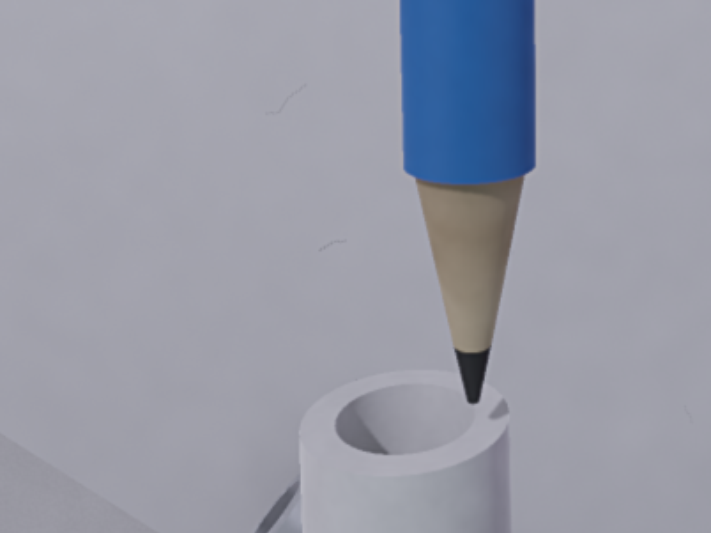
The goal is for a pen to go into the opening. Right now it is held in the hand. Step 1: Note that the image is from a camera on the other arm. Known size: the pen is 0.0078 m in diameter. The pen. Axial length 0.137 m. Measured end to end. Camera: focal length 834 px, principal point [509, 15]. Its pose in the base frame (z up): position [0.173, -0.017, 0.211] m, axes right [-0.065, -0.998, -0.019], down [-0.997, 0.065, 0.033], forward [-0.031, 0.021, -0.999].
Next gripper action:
Swing the pen's back end 4° further from the camera, pivoting on its leading end. Move the pen 4.2 mm to the left and 2.8 mm further from the camera. Then push it straight in.

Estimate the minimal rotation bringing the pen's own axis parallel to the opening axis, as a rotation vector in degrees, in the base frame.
[0, 4, 1]

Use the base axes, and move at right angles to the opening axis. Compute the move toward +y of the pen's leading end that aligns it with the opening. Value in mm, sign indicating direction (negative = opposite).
4.5

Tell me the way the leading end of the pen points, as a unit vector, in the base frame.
[-1.00, 0.06, -0.07]

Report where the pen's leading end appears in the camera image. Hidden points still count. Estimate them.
[473, 400]

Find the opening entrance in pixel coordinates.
[405, 416]

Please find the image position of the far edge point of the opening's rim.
[407, 384]

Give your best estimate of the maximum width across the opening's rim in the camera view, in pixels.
141 px

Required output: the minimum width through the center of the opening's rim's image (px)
70 px

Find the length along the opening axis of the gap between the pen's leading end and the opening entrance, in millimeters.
2.1 mm

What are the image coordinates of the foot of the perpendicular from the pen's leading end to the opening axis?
[405, 384]

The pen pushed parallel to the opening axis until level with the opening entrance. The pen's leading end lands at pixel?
[474, 434]

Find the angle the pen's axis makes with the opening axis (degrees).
4°
